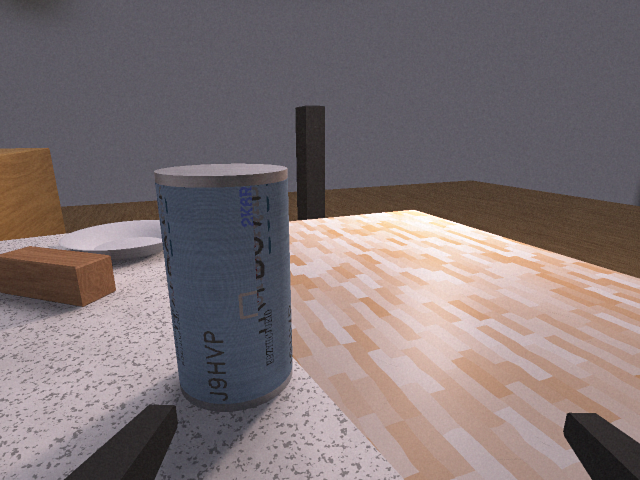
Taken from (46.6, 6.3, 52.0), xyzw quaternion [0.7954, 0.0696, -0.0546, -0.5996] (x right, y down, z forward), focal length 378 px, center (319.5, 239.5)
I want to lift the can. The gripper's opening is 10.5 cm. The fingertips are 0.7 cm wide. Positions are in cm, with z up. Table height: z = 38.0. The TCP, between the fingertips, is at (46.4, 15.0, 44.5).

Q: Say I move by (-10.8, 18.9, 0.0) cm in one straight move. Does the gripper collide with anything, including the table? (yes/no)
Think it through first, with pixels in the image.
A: Path of the gripper's tip: (367, 418) to (244, 230)
Height above the table: 6.5 cm to 6.5 cm
After 9.0 cm, a finger hits the can at (177, 285).
Answer: yes

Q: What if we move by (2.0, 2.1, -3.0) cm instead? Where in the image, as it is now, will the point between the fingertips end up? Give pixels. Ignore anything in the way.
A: (427, 455)

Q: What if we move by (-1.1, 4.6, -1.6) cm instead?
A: (345, 367)

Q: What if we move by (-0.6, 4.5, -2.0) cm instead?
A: (358, 378)

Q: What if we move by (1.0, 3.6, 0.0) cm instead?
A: (402, 349)

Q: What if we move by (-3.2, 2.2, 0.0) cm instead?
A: (275, 360)

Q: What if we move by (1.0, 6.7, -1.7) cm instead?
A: (396, 344)

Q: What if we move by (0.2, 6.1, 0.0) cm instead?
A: (379, 315)

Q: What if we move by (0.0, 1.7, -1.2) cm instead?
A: (369, 412)
